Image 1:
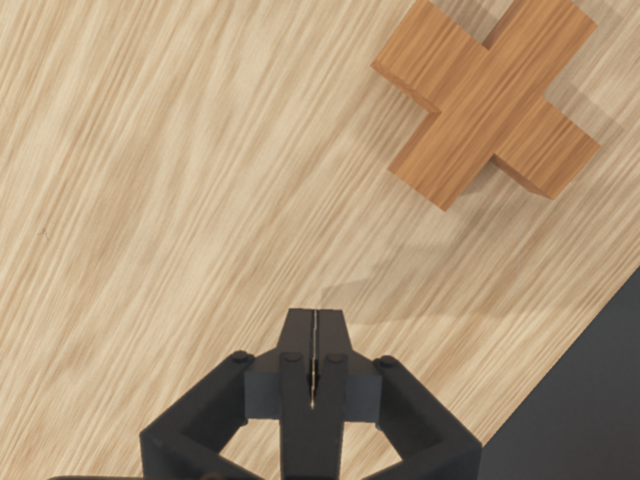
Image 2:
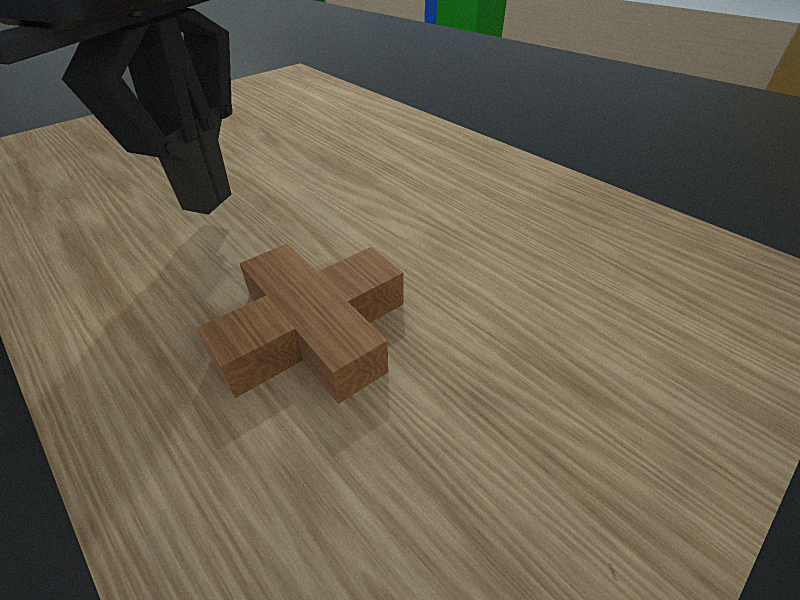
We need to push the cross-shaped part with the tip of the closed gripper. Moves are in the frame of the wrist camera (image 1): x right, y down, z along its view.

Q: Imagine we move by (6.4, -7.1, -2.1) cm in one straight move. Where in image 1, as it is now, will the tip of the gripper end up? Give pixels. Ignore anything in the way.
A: (507, 127)

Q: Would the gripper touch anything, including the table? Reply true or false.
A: true

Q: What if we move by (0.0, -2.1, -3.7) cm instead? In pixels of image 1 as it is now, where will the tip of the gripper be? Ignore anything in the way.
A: (313, 281)

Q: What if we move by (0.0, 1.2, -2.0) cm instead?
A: (314, 375)

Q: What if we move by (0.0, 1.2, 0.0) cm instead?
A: (315, 358)

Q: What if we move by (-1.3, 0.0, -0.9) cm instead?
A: (277, 332)
